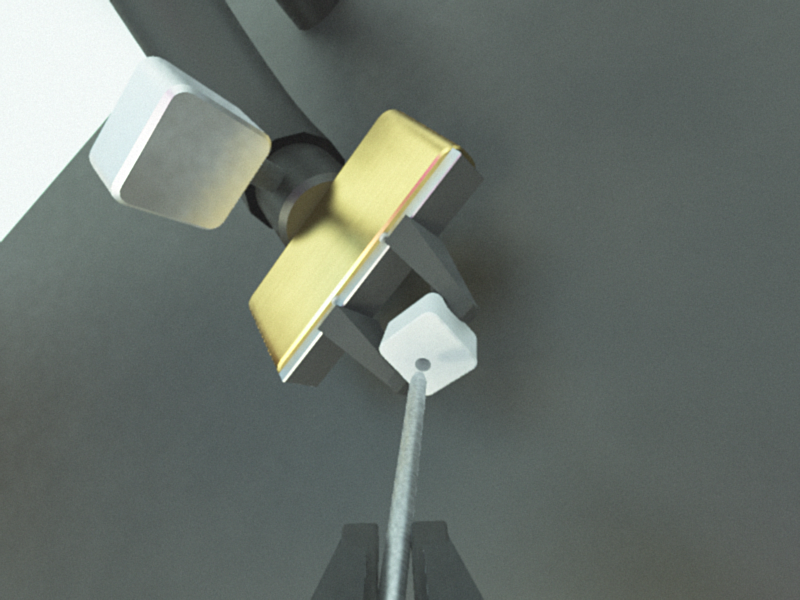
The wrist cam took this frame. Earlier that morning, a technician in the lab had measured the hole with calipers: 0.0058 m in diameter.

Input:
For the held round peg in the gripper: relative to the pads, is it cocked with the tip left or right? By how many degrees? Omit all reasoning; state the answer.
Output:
9° right
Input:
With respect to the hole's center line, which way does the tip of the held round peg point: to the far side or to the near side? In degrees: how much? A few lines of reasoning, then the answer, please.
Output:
Tip at [419, 375]
50 mm back along its center line: [402, 513]
If it were straight, that would be at [394, 505]
The difference has a component of 5.9 px to the far side
At about 3.01 px/mm, that's 5.9 / 3.01 = 2.0 mm
Its tail end leans asin(2.0 / 50) = 2° that way, so its tip points to the near side
Final answer: 2° to the near side
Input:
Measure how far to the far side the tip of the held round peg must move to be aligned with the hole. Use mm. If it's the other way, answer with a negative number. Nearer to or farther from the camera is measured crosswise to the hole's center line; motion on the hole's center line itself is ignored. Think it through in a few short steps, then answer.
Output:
Tip at [419, 375], hole at [422, 364]
Gap along the axis ≈ 8.4 mm
Pushed straight in, it lands at [422, 361]
Its miss has a component of 2.8 px to the near side
Scale that way ≈ 2.38 px/mm
Offset = 2.8 / 2.38 = 1.2 mm
Final answer: 1.2
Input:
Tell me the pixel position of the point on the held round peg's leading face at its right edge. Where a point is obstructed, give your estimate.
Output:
[424, 376]
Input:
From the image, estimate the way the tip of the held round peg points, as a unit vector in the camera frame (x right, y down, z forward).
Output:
[0.12, -0.46, 0.88]
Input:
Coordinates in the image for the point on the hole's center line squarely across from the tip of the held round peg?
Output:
[420, 378]
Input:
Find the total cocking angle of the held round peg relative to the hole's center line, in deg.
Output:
3
